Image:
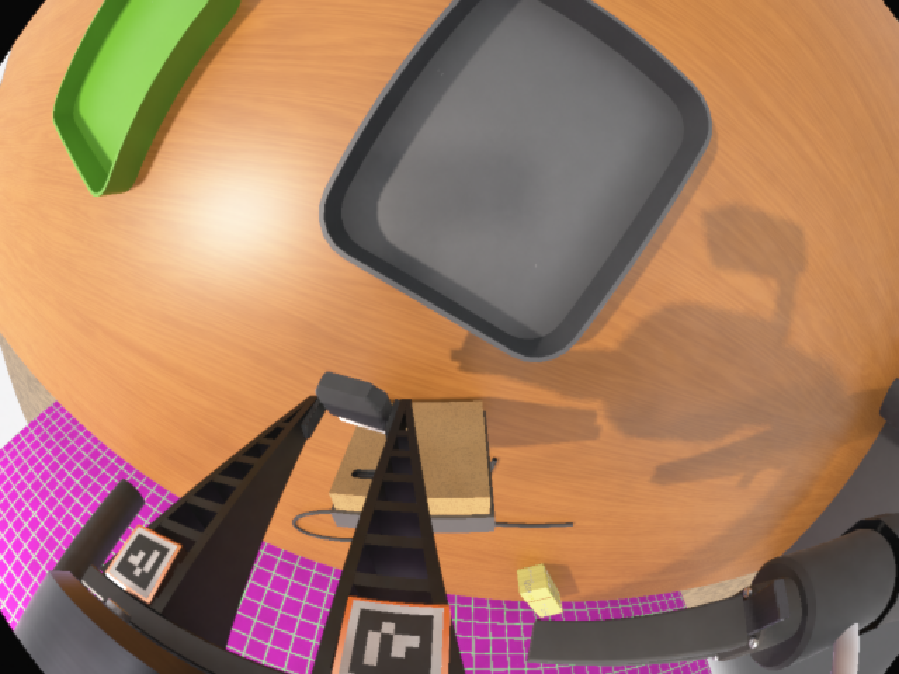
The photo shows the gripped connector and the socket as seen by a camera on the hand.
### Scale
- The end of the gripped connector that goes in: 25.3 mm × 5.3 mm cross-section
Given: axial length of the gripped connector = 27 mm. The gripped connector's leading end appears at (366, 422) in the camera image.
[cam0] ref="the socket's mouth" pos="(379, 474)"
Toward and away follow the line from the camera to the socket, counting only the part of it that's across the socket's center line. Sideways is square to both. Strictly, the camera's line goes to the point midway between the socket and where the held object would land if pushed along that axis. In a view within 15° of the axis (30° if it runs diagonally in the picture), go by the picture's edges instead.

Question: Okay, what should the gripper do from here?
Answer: Tilt the gripped connector's tail end 9.4 deg right and 23.4 deg farther from the camera, pivoting on its leading end. Roll it 16.4 deg counterclockwise, as seen from its tail end. Shift the gripped connector 5 mm closer to the camera. Then guide it straight in.
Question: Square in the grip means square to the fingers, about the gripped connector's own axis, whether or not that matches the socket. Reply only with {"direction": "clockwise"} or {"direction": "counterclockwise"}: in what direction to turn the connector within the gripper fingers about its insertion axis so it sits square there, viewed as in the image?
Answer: {"direction": "counterclockwise"}
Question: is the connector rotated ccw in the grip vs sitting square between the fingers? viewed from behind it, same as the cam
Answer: no
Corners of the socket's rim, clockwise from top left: (353, 468), (409, 471), (407, 480), (350, 477)
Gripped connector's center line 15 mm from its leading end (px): (354, 402)
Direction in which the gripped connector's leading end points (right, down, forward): [0.04, 0.67, 0.74]
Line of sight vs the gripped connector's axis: 32.8 deg
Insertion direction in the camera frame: [0.04, 0.92, 0.39]
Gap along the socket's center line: 25 mm
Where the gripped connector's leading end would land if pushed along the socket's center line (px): (377, 467)
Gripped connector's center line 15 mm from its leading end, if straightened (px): (358, 389)
